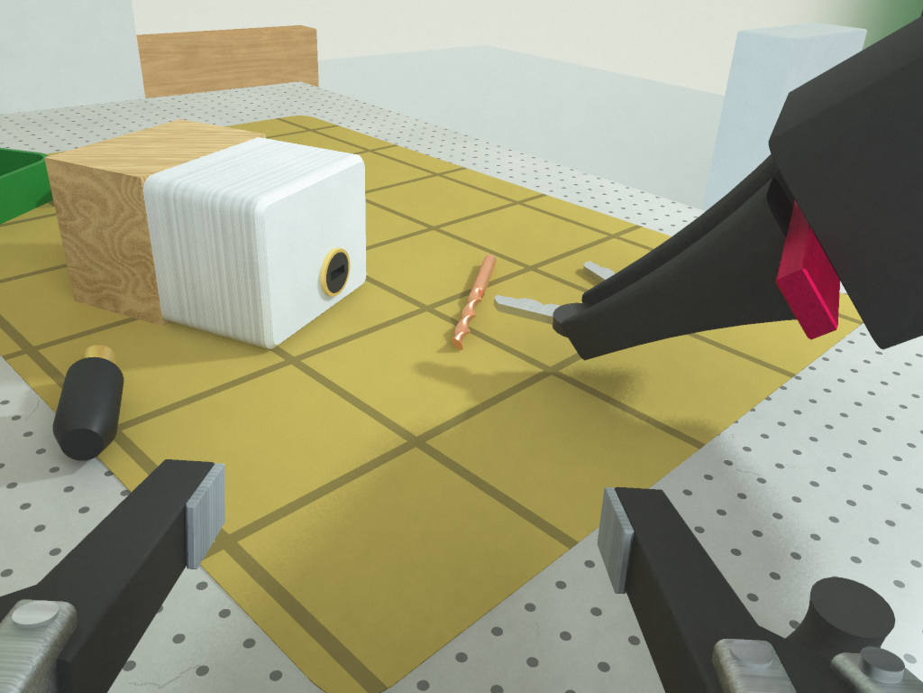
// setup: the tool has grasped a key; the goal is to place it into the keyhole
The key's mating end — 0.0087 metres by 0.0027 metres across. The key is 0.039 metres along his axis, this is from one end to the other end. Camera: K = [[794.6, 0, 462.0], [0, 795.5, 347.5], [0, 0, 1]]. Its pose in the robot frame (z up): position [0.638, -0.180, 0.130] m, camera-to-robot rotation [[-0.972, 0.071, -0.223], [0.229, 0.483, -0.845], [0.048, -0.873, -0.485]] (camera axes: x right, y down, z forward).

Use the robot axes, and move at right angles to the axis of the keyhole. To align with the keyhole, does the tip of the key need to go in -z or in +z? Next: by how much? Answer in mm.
-z, 4.6 mm
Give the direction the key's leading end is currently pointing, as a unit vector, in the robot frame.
[0.75, -0.66, -0.02]
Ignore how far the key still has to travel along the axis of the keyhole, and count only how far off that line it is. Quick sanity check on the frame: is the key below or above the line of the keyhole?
Above
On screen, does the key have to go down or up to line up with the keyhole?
Down
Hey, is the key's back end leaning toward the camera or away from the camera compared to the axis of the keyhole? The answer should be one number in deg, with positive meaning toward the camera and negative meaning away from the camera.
4
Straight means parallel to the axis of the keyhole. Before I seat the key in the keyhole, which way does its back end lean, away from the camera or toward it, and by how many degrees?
Toward the camera, by 4 degrees.
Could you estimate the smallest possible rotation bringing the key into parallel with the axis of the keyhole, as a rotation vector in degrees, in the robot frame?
[-1, -1, 4]
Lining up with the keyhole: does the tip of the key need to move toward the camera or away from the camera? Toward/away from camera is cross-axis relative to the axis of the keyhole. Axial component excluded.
Away
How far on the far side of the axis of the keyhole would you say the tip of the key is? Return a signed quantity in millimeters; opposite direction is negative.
-4.1
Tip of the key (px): [495, 300]
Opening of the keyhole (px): [337, 272]
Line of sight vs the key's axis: 68°
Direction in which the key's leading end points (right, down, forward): [-0.88, -0.24, 0.40]
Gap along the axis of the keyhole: 60.5 mm
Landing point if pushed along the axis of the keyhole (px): [333, 262]
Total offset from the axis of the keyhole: 5.1 mm
